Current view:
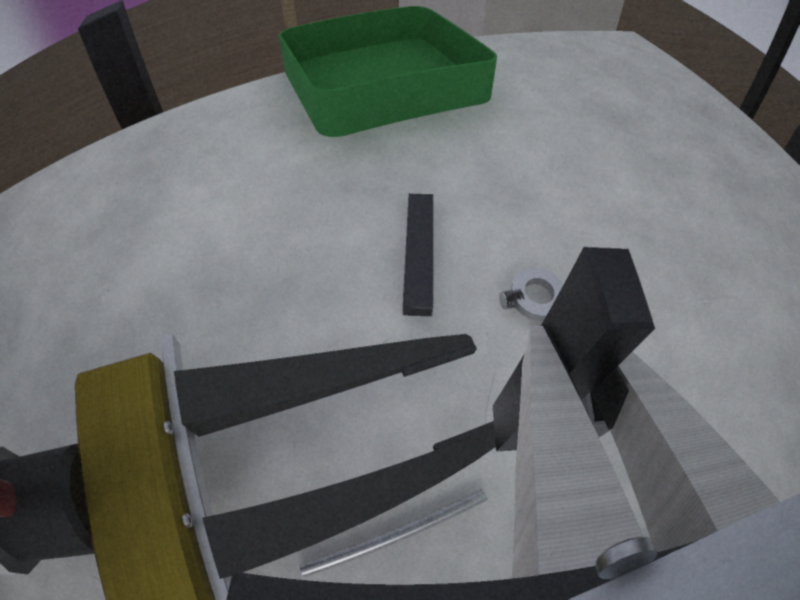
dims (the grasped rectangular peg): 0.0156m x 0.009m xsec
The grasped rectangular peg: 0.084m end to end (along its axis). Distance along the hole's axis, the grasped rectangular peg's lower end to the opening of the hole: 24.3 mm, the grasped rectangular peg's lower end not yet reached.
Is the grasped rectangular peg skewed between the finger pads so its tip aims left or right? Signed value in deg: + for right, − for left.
0
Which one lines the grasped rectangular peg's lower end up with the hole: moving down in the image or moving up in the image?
Up
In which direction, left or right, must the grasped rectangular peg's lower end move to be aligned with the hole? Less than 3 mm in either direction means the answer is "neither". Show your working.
Tip at x=507, y=428, hole at x=603, y=400
Gap along the axis ≈ 24.3 mm
Pushed straight in, it lands at x=492, y=445
Its miss has a component of 116.5 px left
Scale that way ≈ 2.34 px/mm
Offset = 116.5 / 2.34 = 49.8 mm
Final answer: Right
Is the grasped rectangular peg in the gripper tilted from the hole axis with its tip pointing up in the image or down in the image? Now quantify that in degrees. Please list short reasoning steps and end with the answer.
Tip at x=507, y=428
50 mm back along its center line: x=557, y=368
If it were straight, that would be at x=556, y=367
The difference has a component of 0.9 px down in the image
At about 4.17 px/mm, that's 0.9 / 4.17 = 0.2 mm
Its back end leans asin(0.2 / 50) = 0° that way
Final answer: 0°
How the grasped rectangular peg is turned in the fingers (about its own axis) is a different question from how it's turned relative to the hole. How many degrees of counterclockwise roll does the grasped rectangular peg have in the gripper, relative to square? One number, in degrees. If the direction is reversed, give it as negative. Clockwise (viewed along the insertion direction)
0
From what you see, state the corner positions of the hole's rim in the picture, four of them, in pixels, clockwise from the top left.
x=588, y=381, x=610, y=379, x=618, y=419, x=595, y=421
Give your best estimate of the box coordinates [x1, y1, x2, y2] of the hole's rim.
[588, 379, 618, 421]
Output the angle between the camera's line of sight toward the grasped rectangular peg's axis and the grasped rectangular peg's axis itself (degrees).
20
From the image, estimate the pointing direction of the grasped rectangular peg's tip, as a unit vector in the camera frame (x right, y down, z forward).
[0.00, 0.53, 0.85]
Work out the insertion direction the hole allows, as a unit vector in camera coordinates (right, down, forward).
[0.00, 0.53, 0.85]
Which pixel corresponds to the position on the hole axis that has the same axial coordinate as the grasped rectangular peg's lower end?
x=629, y=377
